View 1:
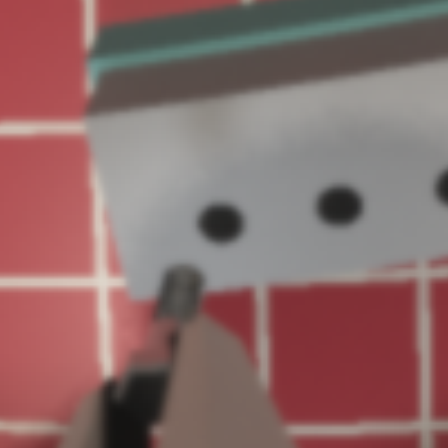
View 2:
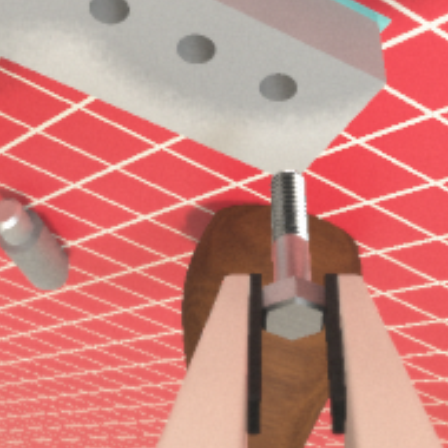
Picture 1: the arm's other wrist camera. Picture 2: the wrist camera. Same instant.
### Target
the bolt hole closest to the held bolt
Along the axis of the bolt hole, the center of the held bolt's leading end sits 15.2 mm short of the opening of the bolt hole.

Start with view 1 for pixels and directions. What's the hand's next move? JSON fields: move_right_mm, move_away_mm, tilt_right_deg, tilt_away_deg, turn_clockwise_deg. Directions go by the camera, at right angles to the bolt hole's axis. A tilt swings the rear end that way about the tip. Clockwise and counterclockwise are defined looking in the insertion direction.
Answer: {"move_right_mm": 3.2, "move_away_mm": 1.0, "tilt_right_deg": 2, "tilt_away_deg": 0, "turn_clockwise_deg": 0}
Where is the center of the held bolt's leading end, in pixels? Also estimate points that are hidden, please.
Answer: (184, 280)
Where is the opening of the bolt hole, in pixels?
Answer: (221, 223)
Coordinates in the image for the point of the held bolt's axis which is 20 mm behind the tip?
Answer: (158, 389)
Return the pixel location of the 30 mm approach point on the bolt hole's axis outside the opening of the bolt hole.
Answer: (200, 370)
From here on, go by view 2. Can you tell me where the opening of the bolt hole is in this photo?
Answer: (278, 87)
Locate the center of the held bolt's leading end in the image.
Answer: (287, 180)
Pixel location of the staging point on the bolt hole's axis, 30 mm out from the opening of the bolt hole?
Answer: (279, 256)
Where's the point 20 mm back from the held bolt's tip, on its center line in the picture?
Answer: (293, 310)
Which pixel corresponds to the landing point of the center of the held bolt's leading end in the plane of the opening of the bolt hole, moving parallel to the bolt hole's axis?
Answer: (286, 102)
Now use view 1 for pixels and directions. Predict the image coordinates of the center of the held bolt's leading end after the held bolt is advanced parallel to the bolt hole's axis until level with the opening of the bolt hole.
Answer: (196, 213)
